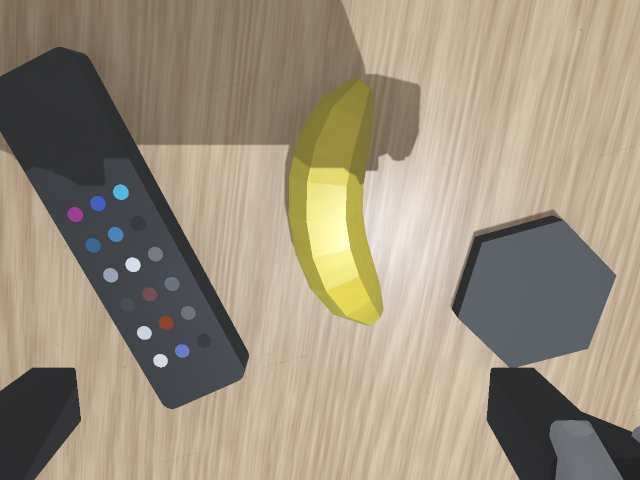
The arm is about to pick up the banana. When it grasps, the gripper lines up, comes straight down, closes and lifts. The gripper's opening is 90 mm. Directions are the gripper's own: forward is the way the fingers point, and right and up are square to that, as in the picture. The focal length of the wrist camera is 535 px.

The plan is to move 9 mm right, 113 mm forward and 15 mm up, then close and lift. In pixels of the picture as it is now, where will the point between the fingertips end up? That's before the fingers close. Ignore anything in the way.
[323, 226]

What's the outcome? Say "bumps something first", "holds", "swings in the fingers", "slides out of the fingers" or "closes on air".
closes on air

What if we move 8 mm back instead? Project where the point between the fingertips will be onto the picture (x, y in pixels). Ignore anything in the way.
[281, 414]

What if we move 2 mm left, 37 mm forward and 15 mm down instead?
[284, 378]
